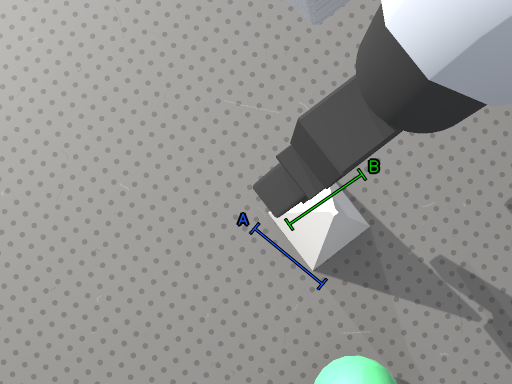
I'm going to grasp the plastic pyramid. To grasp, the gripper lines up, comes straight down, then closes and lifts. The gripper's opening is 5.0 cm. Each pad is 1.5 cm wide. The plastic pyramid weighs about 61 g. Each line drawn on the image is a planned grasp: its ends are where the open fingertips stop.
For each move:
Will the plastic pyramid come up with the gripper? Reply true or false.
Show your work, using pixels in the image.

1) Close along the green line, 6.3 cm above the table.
Open fingertips: (289, 224) and (361, 174)
Way in: clear.
The fingers overlap it by 2.1 cm from their tips.
Width at the pads: 1.4 cm
Once gripped, the pads press on it about 15° from head-on.
Weight: about 61 g
Center of mass: (322, 217), 0.4 cm horizontally from the middle of where it's gripped
The pads can hold that.
Answer: true
